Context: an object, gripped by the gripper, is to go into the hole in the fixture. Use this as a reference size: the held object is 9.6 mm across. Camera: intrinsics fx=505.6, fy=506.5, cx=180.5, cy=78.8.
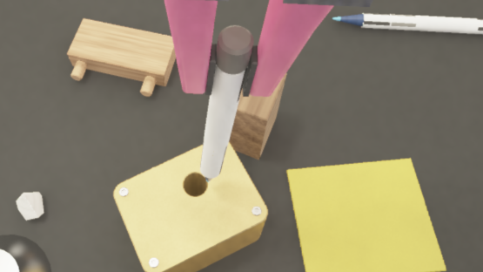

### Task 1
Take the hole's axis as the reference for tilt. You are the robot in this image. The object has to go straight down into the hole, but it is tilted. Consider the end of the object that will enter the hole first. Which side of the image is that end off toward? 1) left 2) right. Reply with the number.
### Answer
1

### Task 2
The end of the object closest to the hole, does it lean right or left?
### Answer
It leans left.

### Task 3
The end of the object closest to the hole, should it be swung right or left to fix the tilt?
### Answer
It should be swung right.

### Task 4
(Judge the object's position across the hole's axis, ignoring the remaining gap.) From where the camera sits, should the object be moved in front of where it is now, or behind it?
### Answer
behind

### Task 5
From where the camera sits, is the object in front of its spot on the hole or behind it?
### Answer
in front

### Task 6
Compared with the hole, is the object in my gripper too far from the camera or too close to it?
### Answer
It's too close to the camera.

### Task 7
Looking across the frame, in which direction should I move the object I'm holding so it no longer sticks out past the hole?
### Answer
To the left.

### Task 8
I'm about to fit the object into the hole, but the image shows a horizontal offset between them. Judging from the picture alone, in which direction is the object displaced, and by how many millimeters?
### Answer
Right, 6.3 mm.
